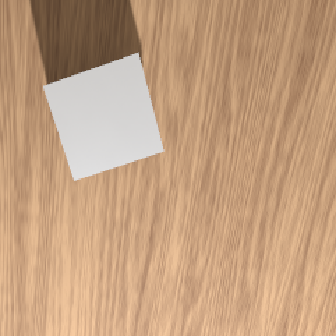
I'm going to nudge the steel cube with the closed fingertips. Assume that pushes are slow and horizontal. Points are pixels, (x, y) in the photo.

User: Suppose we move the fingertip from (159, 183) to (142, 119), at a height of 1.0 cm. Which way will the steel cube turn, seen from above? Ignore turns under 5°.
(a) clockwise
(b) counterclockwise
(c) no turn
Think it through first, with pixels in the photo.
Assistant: In the photo, it goes mostly up.
The center of mass is at (101, 119).
The push's line passes right of the center of mass.
Pushing up, right of the center of mass, turns it counterclockwise.
Answer: b
